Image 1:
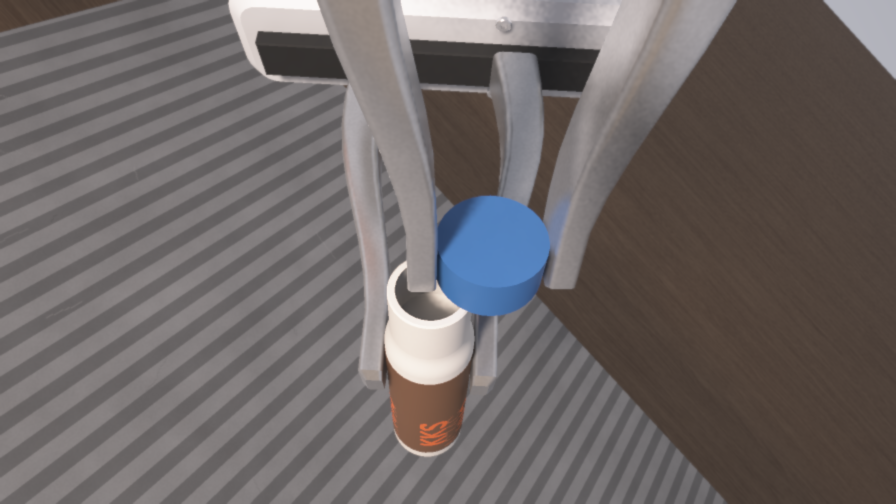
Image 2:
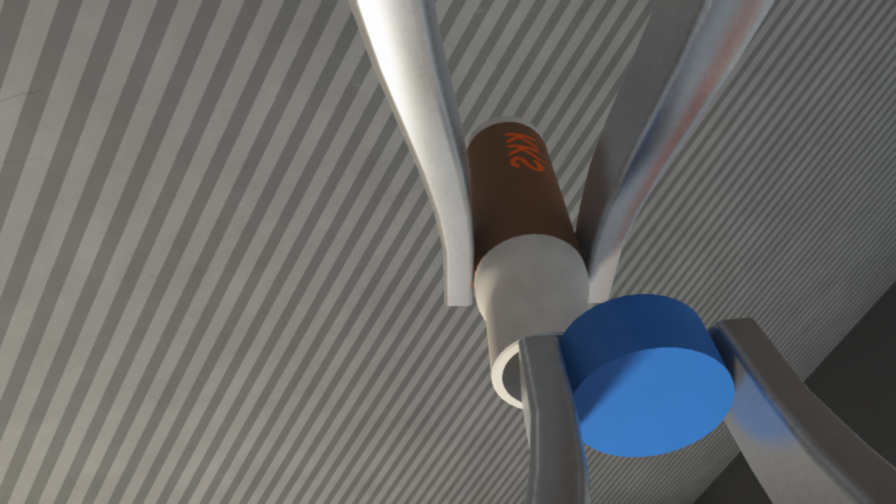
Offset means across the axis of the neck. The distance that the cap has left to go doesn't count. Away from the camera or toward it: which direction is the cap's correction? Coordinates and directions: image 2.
Away from the camera.
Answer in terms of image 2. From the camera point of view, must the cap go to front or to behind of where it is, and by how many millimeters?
To behind, 2 mm
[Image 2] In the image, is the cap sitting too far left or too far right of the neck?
Right
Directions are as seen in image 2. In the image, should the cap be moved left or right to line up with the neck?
Left
